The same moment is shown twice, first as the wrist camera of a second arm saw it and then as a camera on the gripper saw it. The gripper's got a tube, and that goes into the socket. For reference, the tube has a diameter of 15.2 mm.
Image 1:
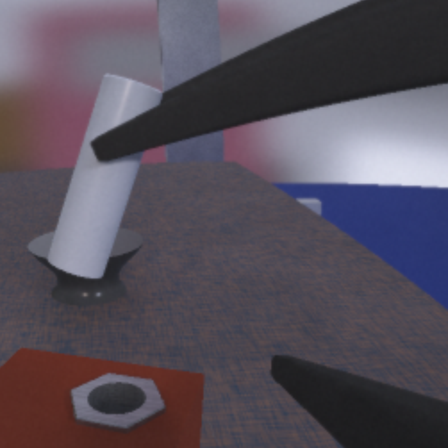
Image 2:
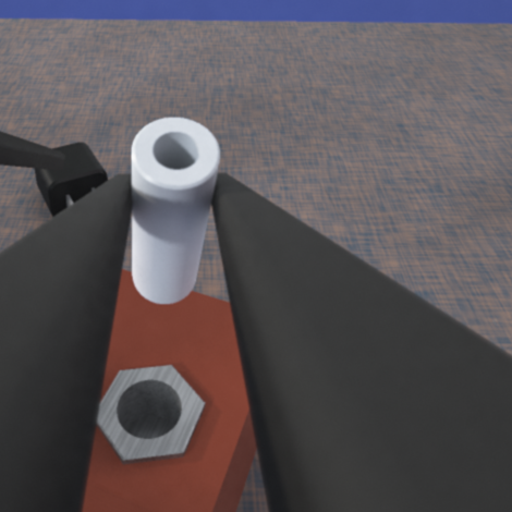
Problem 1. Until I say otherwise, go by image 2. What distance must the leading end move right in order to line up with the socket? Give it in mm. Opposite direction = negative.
-5
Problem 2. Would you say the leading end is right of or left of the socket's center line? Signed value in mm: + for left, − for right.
-5
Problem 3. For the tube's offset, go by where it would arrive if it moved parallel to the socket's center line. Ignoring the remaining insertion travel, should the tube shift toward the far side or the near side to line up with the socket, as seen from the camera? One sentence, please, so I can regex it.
It should shift toward the near side.
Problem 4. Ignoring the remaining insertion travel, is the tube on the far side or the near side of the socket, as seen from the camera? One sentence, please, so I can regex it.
It is on the far side.
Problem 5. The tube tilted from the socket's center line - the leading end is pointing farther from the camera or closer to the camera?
farther
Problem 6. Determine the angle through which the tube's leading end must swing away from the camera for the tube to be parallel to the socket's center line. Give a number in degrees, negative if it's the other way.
-21
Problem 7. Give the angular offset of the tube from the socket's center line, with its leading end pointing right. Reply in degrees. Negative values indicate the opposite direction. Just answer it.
-2
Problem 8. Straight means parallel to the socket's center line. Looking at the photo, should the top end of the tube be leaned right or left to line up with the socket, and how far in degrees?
Left, 2°
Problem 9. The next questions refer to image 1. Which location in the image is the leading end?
(75, 266)
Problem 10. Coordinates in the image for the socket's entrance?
(116, 397)
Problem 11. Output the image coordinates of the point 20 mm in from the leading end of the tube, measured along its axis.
(98, 194)
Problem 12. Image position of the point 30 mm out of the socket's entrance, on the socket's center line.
(112, 300)
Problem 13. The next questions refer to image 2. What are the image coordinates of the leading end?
(164, 273)
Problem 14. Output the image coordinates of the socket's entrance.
(149, 408)
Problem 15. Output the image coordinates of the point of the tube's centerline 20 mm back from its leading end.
(168, 233)
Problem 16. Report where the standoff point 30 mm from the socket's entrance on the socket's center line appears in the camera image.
(145, 328)
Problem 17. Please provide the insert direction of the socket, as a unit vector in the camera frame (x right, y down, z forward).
[0.00, 0.85, 0.53]
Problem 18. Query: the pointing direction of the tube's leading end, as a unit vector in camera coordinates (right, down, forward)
[-0.07, 0.60, 0.80]
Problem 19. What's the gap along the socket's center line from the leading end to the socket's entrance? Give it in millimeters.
38 mm
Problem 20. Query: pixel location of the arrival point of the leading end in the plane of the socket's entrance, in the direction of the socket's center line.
(166, 377)
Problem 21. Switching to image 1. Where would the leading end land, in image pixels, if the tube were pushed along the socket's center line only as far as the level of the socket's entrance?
(84, 391)
